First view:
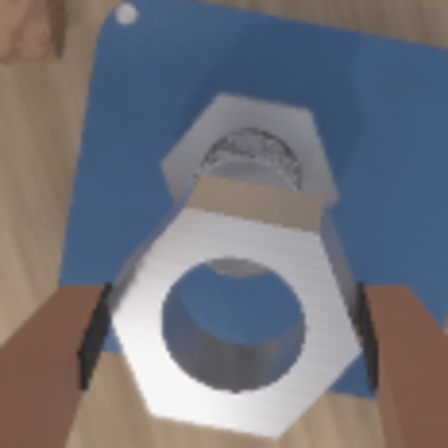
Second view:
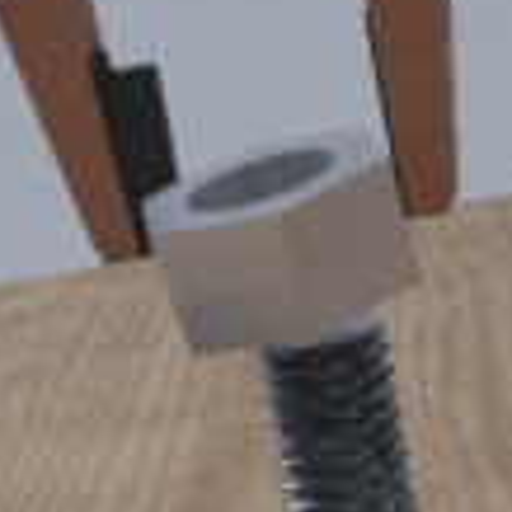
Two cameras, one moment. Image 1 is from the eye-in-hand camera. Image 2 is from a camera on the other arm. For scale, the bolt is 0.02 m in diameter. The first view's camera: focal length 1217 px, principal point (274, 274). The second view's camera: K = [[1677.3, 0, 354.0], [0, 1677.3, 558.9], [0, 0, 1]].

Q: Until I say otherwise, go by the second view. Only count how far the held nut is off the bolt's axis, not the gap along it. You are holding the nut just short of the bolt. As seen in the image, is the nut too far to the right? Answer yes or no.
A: No
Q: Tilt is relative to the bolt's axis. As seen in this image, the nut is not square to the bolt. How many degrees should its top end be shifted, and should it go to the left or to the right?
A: 7 degrees, to the right
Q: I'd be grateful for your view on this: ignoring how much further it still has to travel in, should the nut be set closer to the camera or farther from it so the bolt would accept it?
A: farther
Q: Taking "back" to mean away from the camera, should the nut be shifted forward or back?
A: back
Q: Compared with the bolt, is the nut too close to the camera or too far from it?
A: Too close
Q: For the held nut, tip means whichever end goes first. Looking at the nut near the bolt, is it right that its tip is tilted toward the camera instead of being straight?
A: No
